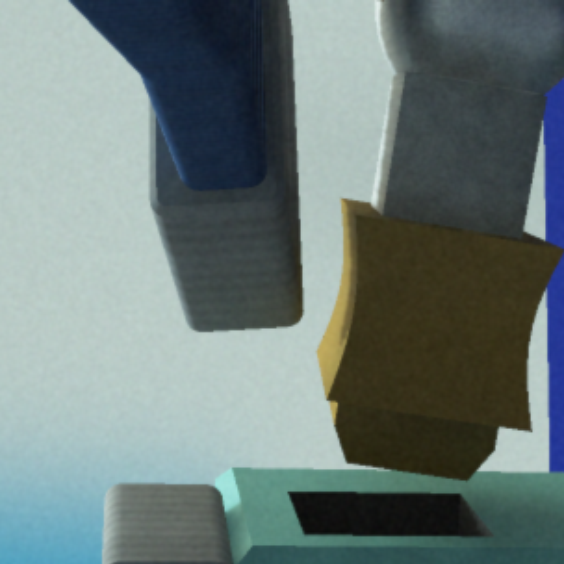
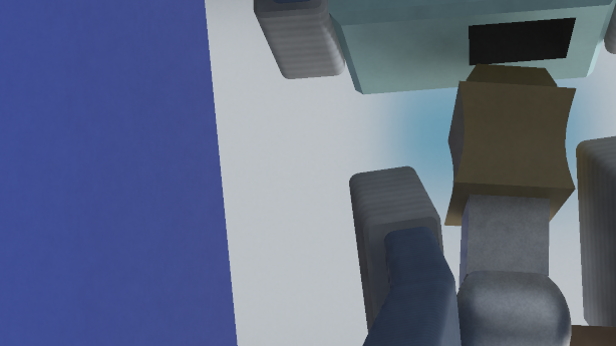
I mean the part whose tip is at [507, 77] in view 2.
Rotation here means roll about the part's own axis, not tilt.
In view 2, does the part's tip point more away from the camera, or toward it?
Away
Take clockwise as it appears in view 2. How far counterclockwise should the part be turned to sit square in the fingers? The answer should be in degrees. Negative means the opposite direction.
-3.5
